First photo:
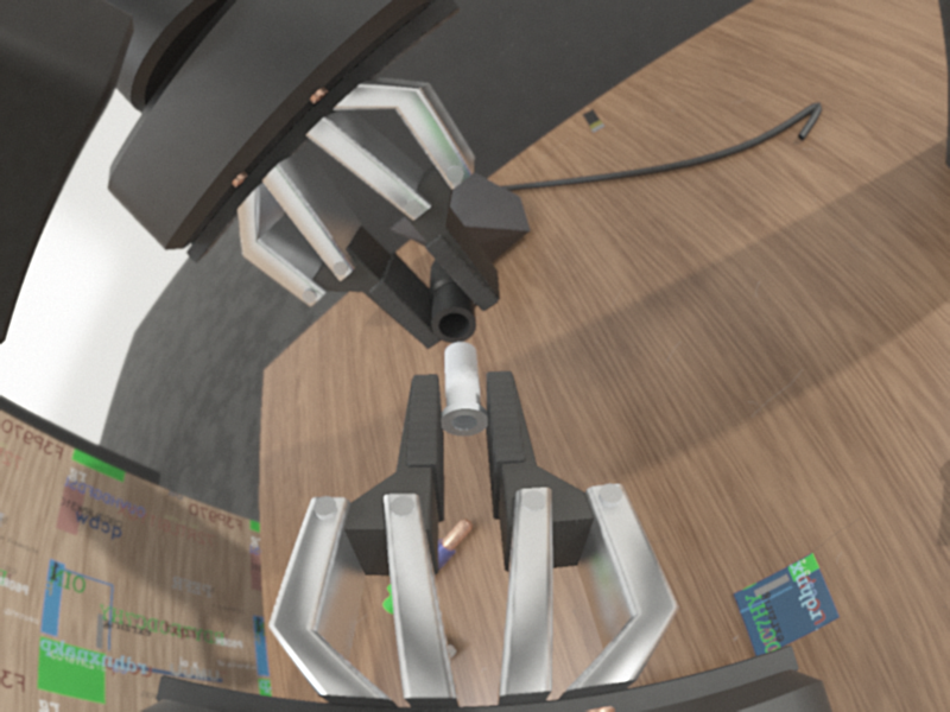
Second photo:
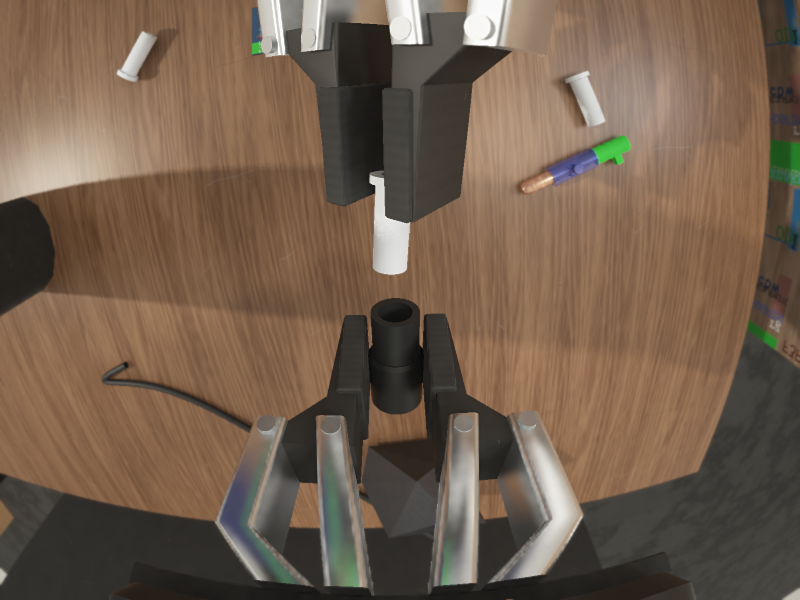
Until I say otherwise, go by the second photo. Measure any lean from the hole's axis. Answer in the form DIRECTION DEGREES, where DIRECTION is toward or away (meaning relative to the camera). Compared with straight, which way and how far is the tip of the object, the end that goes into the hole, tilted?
toward 6
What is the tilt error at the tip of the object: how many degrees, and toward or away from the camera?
6° toward the camera
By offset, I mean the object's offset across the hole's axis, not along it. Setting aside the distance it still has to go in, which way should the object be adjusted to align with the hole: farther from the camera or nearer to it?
Nearer
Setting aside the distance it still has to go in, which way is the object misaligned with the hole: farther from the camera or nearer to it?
Farther
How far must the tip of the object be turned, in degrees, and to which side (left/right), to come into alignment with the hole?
4 degrees, right
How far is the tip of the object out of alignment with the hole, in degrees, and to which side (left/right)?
4 degrees, left
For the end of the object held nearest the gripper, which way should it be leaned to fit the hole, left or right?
left
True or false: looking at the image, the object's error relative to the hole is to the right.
False
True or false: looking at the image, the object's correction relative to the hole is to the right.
True
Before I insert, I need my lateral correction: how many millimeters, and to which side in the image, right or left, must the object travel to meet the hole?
1.2 mm, right
